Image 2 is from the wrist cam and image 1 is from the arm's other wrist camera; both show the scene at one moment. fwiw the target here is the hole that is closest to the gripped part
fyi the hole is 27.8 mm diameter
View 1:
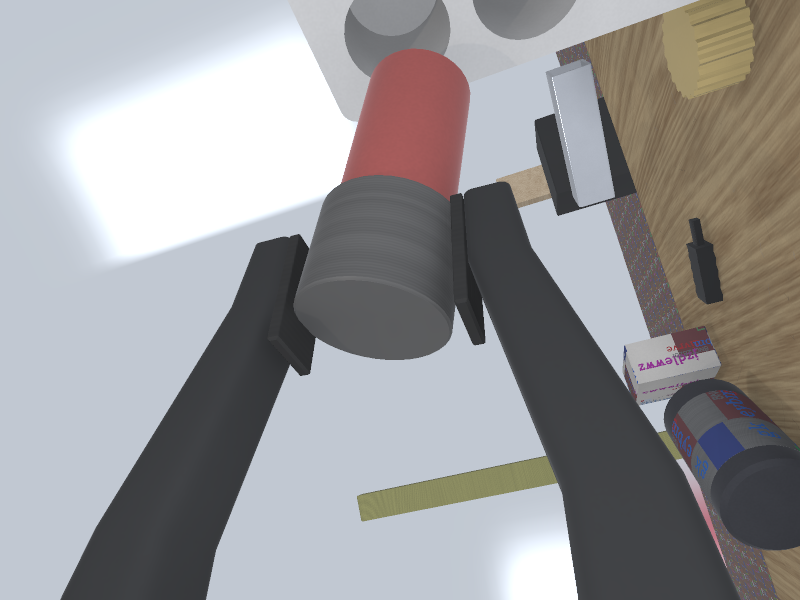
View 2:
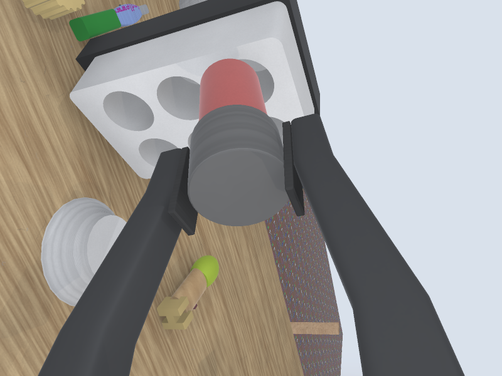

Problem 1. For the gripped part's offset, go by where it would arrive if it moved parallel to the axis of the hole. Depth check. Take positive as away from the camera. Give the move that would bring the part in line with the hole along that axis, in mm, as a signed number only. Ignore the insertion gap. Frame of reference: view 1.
-9

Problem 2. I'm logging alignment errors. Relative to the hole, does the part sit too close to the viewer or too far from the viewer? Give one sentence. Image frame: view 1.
It sits too far from the viewer.

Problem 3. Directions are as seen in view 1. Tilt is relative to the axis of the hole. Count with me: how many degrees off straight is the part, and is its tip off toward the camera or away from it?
9 degrees, toward the camera.

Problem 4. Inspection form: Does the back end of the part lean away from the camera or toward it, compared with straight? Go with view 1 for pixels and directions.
The back end leans 9° away from the camera.
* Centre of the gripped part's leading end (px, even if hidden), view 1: x=420, y=89
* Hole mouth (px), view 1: x=397, y=33
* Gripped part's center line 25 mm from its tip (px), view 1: x=406, y=158
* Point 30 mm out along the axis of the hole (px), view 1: x=404, y=90
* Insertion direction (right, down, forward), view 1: [-0.06, -0.74, 0.67]
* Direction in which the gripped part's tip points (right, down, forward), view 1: [0.15, -0.84, 0.52]
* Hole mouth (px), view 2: x=245, y=85
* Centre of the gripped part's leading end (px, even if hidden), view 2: x=229, y=85
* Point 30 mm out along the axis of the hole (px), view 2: x=236, y=127
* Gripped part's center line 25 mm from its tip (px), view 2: x=232, y=114
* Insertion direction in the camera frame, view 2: [0.12, -0.78, 0.61]
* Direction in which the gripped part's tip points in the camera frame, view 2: [-0.09, -0.66, 0.74]
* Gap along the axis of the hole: 13 mm
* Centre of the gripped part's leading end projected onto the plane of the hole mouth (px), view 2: x=234, y=68
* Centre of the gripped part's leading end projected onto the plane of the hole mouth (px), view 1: x=416, y=66

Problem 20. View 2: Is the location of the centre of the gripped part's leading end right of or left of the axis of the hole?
Left
